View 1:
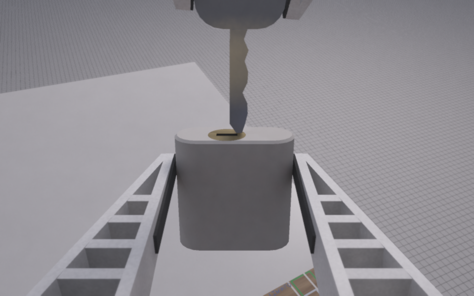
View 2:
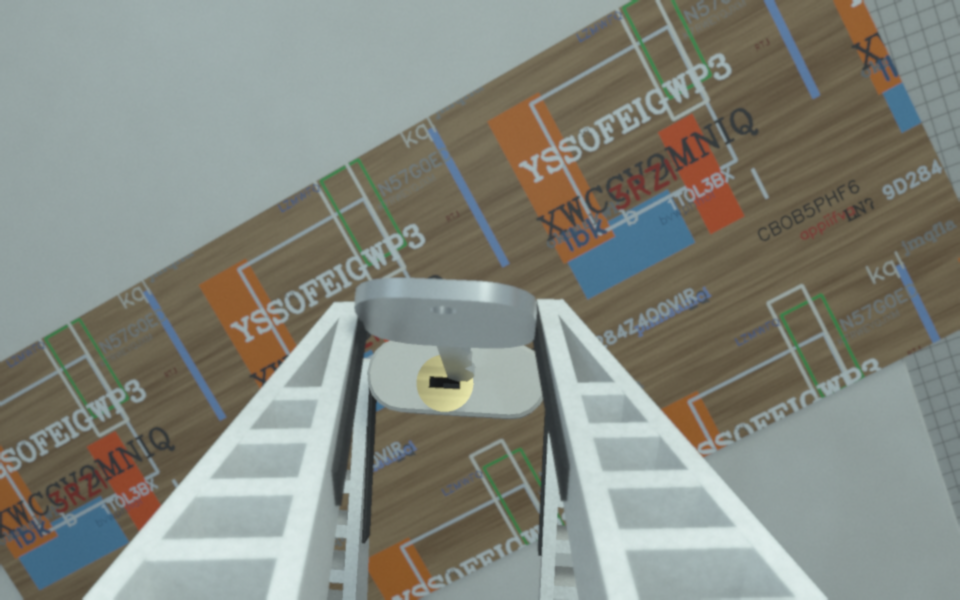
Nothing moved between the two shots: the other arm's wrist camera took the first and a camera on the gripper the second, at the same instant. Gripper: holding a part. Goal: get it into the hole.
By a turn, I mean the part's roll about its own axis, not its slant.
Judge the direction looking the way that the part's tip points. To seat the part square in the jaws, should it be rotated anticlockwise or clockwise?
anticlockwise
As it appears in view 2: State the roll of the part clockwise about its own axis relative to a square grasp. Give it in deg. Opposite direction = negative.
5
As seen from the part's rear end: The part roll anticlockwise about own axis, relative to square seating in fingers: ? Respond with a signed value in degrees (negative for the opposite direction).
-5
